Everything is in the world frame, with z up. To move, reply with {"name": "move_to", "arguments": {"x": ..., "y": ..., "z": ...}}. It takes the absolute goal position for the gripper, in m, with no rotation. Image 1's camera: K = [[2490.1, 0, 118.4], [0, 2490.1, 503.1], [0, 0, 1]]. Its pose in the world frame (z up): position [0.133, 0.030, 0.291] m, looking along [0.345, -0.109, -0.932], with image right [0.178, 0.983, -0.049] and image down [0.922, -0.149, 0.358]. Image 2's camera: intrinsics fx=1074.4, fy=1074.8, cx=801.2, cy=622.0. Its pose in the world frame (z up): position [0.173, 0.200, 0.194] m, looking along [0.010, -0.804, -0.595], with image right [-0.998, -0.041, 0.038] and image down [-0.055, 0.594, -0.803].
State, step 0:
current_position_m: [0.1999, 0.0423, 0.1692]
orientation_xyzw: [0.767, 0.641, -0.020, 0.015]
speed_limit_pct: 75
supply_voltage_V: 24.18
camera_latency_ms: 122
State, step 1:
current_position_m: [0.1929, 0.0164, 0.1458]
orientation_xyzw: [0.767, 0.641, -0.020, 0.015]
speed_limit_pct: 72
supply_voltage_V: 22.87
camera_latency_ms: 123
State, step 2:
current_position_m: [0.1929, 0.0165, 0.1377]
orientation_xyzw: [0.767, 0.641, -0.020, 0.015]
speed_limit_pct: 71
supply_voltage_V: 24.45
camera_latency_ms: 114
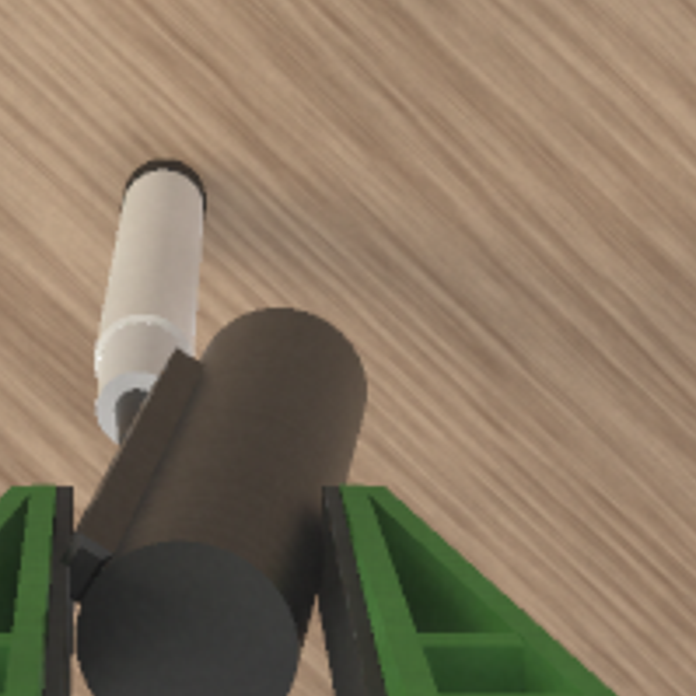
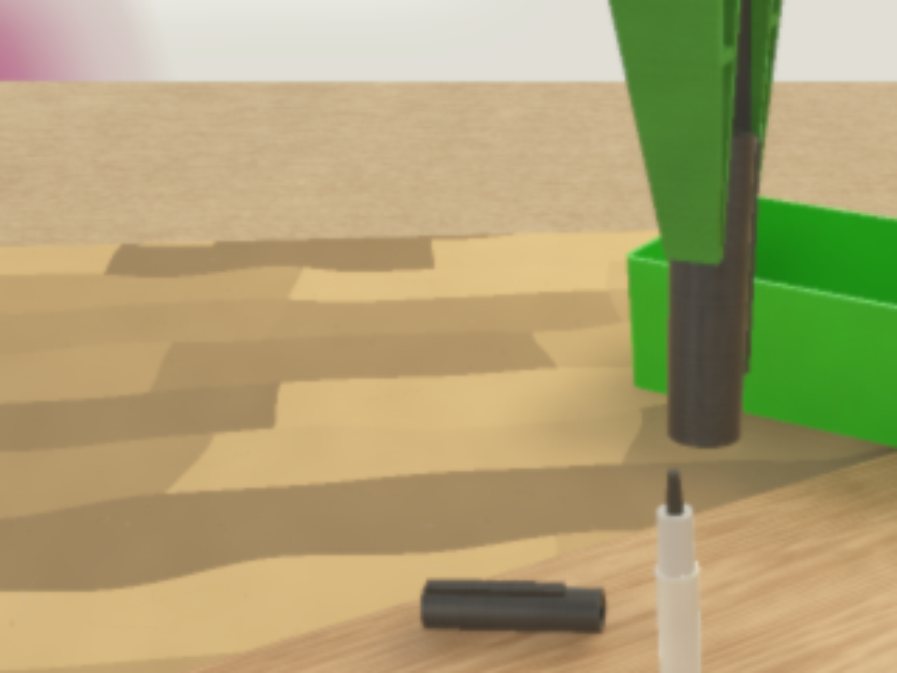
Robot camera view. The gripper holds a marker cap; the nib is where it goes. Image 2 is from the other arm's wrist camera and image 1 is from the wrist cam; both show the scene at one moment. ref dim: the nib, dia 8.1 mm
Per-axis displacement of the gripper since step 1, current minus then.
[0.0000, 0.0001, -0.0081]
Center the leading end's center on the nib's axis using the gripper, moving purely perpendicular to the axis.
{"name": "move_to", "arguments": {"x": 0.2009, "y": 0.0024, "z": 0.1377}}
